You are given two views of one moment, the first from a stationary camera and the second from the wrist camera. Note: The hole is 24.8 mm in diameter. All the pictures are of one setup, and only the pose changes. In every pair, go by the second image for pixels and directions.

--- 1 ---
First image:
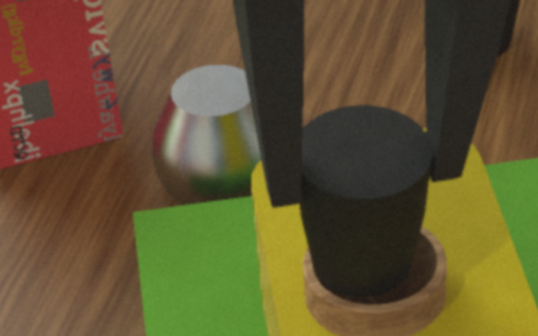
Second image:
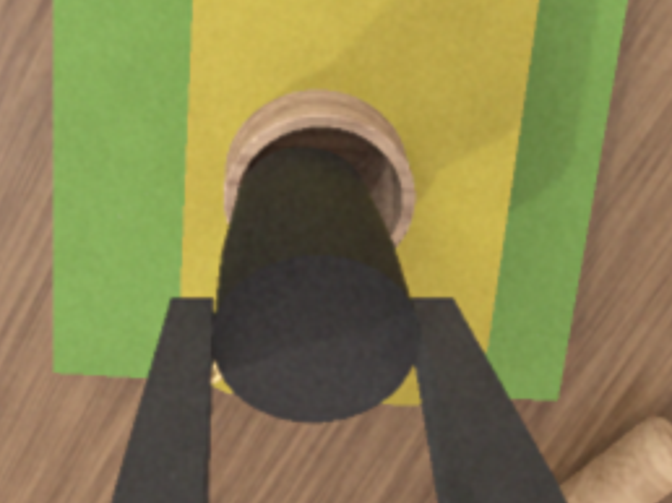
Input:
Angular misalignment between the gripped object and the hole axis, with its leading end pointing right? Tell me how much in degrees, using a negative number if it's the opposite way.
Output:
0
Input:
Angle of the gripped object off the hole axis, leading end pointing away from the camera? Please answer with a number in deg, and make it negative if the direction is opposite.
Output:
-4

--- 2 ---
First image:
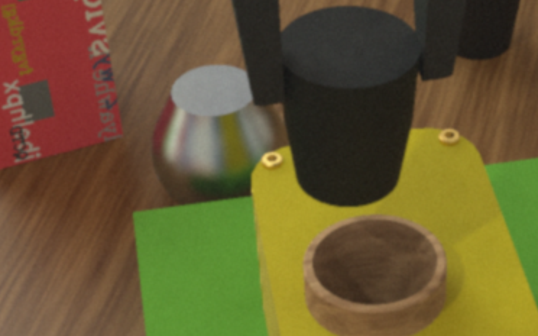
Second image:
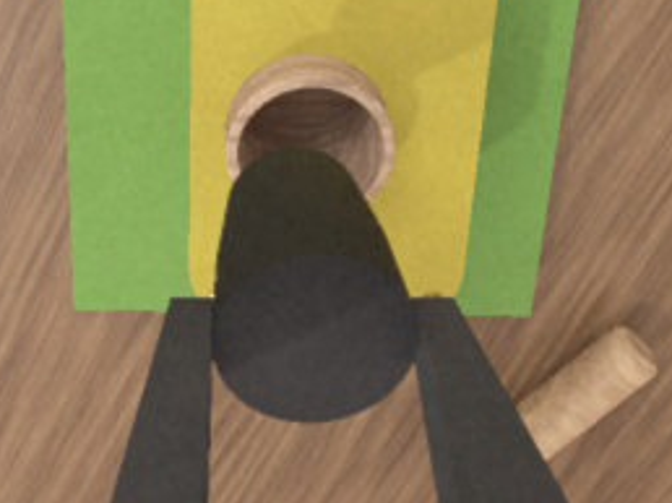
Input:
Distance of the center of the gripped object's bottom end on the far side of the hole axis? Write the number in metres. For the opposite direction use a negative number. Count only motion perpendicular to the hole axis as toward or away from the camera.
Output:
-0.0040
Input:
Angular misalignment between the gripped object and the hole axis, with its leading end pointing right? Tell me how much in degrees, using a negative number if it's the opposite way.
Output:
-2

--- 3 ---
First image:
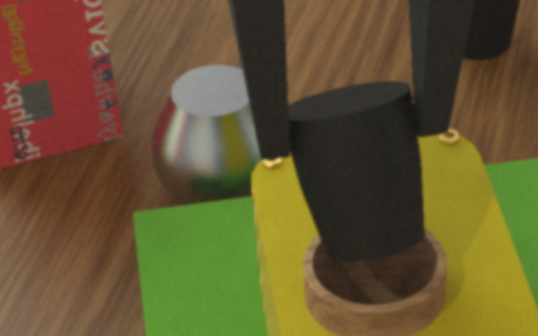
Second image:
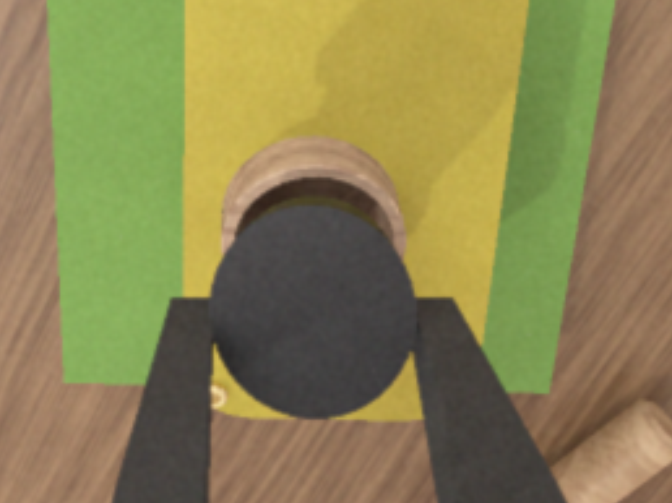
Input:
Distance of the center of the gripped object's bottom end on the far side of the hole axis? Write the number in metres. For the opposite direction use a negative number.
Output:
0.0001
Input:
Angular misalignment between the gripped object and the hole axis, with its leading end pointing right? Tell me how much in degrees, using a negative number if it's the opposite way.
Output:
3
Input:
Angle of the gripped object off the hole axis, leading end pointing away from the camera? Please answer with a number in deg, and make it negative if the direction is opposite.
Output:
27

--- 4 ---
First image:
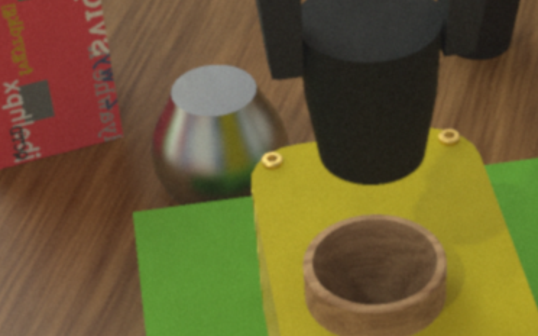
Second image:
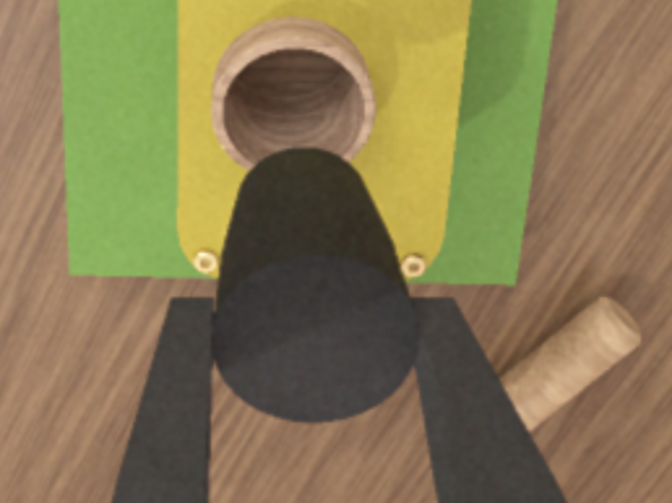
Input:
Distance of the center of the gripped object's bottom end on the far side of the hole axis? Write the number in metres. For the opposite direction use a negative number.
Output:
0.0000
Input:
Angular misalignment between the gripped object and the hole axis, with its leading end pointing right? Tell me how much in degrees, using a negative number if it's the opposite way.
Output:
0
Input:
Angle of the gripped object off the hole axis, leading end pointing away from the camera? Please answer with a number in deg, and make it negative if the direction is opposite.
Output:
0

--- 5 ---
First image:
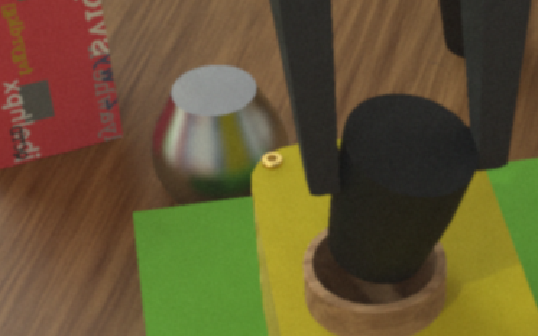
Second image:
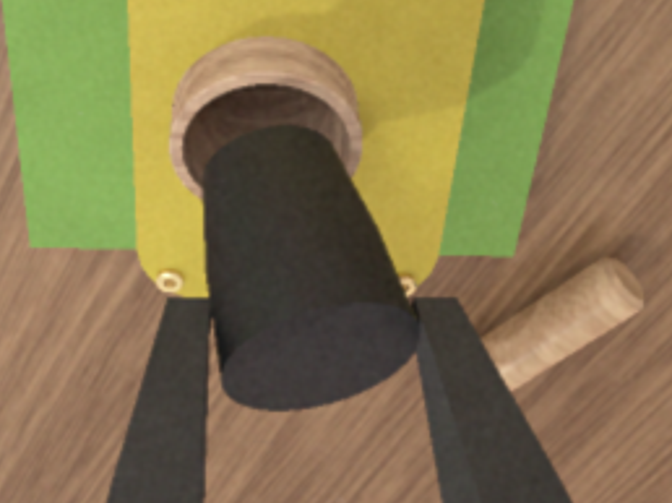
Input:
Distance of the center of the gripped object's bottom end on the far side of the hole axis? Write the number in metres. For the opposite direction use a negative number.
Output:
0.0000
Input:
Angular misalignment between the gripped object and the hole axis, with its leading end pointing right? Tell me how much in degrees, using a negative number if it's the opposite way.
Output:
-11
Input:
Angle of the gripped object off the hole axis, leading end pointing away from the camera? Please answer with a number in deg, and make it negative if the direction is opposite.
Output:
-11

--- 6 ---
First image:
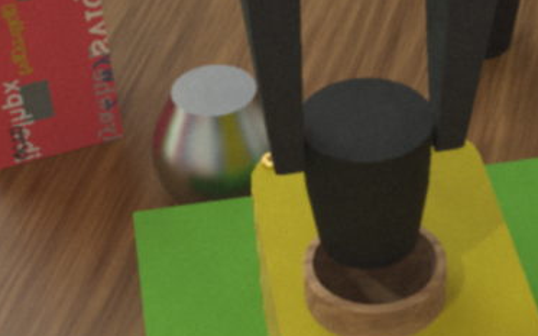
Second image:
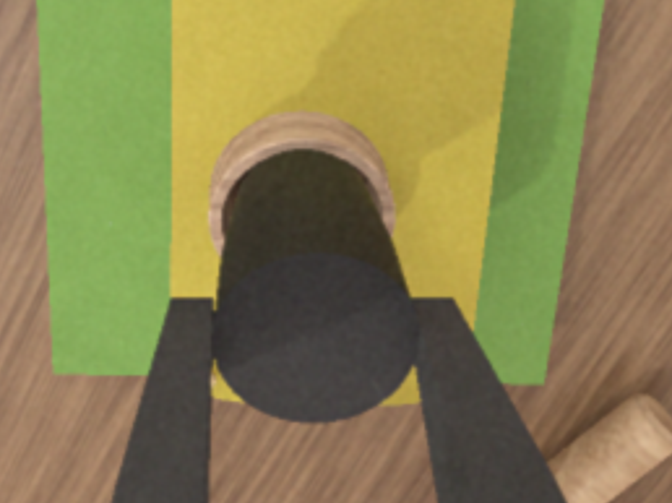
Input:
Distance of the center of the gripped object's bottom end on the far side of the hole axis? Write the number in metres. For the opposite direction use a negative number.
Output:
-0.0045
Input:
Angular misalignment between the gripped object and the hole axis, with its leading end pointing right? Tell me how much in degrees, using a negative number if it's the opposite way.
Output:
0
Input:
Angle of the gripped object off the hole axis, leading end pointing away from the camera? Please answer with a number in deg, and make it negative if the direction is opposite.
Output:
0
